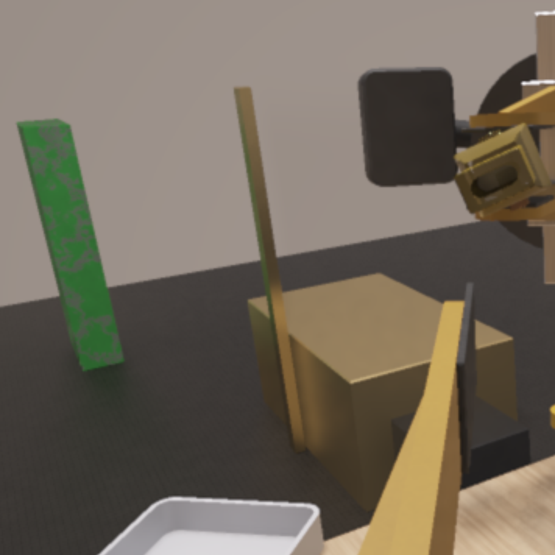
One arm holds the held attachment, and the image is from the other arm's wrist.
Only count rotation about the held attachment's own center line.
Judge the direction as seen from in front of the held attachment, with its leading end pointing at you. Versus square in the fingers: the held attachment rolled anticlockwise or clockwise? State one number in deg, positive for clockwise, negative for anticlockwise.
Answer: -22

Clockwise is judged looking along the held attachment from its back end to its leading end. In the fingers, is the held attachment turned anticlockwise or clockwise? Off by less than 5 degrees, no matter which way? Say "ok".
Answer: Clockwise

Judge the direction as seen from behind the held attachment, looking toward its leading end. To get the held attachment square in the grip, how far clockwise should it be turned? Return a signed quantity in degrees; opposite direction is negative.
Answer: -22
